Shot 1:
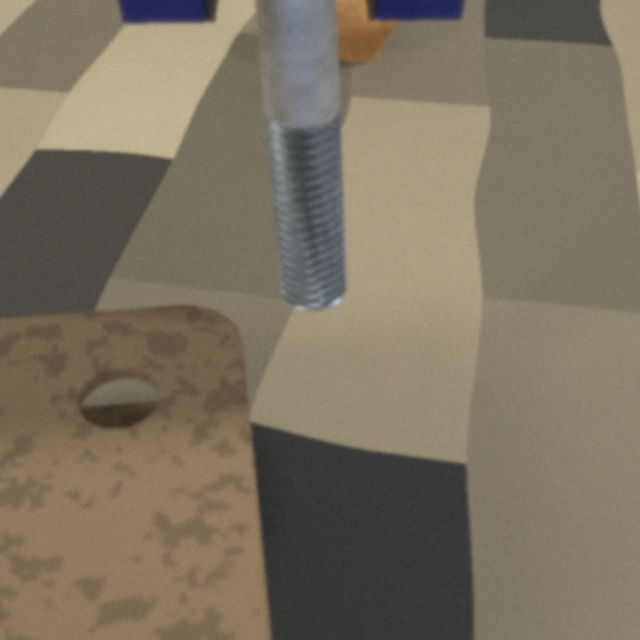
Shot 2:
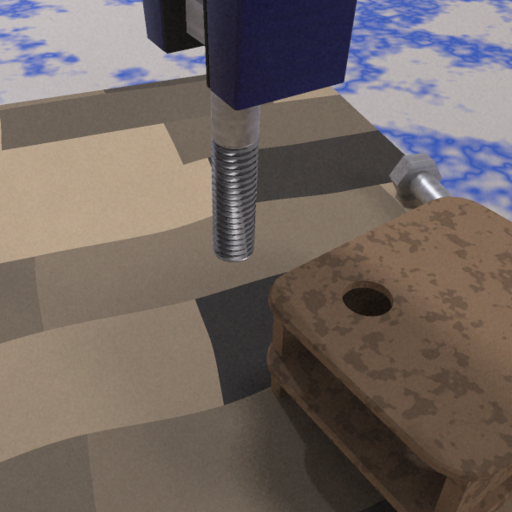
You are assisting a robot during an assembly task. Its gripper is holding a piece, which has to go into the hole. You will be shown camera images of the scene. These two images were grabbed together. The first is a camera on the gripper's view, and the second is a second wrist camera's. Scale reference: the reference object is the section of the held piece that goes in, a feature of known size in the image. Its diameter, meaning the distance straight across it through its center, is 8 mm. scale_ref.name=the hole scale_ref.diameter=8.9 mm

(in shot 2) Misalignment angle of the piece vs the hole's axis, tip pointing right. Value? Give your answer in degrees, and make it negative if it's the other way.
-2
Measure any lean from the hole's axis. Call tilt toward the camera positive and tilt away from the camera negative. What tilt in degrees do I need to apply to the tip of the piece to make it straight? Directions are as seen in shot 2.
+2°
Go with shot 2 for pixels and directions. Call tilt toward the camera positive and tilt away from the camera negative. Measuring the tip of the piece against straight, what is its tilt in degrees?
-2°
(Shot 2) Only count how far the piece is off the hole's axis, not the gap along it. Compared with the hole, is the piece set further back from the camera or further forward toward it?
Further back
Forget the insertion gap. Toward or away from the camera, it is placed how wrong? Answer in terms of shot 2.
Too far away from the camera
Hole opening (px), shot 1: (119,397)
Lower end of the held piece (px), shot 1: (314,291)
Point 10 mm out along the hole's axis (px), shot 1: (107,329)
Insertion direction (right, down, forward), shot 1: [0.01, 0.79, 0.61]
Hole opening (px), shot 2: (367,298)
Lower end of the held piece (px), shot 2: (233,249)
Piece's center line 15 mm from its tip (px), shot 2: (234,185)
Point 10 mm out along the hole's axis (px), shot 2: (374,254)
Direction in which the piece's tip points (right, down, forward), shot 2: [-0.02, 0.76, 0.65]
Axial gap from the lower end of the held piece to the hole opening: 1.9 mm
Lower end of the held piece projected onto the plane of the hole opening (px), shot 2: (233,257)
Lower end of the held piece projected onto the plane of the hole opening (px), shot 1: (314,303)
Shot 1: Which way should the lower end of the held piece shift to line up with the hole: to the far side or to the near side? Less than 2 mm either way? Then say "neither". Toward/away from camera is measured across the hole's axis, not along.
Near side
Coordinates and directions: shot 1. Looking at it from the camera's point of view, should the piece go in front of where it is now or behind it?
front
